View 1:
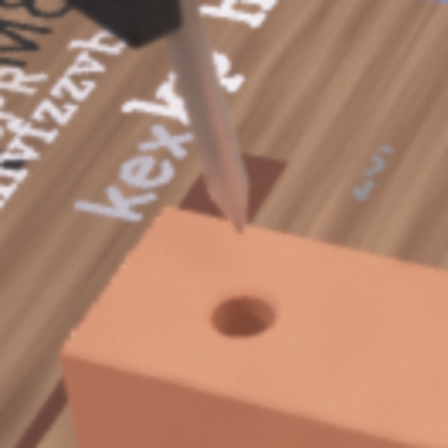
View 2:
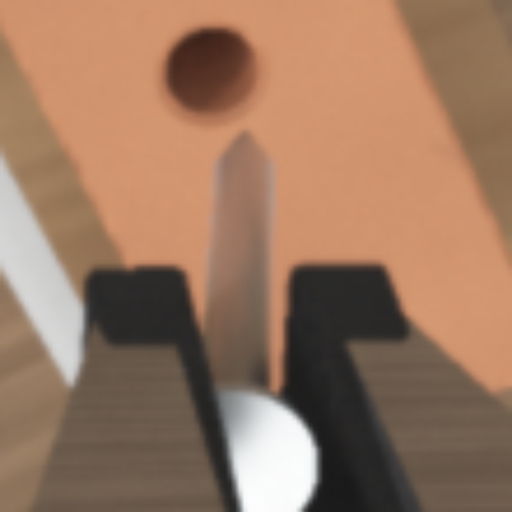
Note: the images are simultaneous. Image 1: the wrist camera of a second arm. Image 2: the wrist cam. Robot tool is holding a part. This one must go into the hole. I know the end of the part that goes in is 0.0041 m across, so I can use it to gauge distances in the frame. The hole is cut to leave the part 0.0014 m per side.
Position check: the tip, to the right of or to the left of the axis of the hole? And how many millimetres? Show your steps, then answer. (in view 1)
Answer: Tip at [241, 232], hole at [242, 312]
Gap along the axis ≈ 10.1 mm
Pushed straight in, it lands at [249, 307]
Its miss has a component of 7.4 px right
Scale that way ≈ 9.34 px/mm
Offset = 7.4 / 9.34 = 0.8 mm
Final answer: right, 0.8 mm
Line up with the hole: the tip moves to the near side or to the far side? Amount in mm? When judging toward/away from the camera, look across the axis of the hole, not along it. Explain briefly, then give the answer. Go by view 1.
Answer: View 1: tip at [241, 232], hole at [242, 312]
View 2: tip at [245, 133], hole at [212, 74]
Let g be the gap along the axis, d the offset away from view 1's camera, and s the offset to the right in view 1
s ≈ 0.8 mm
In view 1 it looks 8.0 mm out along the axis: 0.76 g + 0.65 d = 8.0
In view 2 it looks 4.5 mm out along the axis: 0.42 g - 0.54 d + 0.73 s = 4.5
Solving: g = 10.0 mm, d = 0.6 mm
Final answer: near side, 0.6 mm
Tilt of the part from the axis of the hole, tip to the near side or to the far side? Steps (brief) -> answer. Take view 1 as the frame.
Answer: If it were straight, the part would be seen about 52° from end-on
It's seen about 47° from end-on
Its back end leans 52 - 47 = 5° to the near side, so its tip points to the far side
Final answer: far side
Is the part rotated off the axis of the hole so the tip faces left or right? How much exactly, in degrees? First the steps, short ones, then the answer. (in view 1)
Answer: Tip at [241, 232]
20 mm back along its center line: [197, 79]
If it were straight, that would be at [224, 64]
The difference has a component of 27.5 px left
At about 10.58 px/mm, that's 27.5 / 10.58 = 2.6 mm
Its back end leans asin(2.6 / 20) = 7° that way, so its tip points right
Final answer: right, 7 deg
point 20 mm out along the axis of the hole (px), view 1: [225, 156]
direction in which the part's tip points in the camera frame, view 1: [0.16, 0.54, 0.83]
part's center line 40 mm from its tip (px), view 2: [232, 447]
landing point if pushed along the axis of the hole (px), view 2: [226, 74]
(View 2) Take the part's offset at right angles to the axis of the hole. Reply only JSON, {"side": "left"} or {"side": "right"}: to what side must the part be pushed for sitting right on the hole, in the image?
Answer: {"side": "left"}
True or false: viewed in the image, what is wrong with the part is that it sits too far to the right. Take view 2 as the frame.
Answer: True
